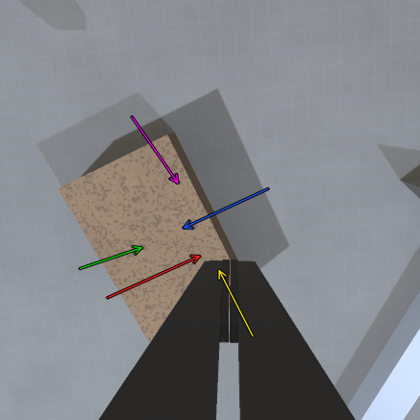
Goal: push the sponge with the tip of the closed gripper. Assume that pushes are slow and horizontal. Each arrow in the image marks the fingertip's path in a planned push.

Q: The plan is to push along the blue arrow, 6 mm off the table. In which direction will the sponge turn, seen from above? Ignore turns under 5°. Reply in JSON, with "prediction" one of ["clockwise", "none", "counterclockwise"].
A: {"prediction": "none"}
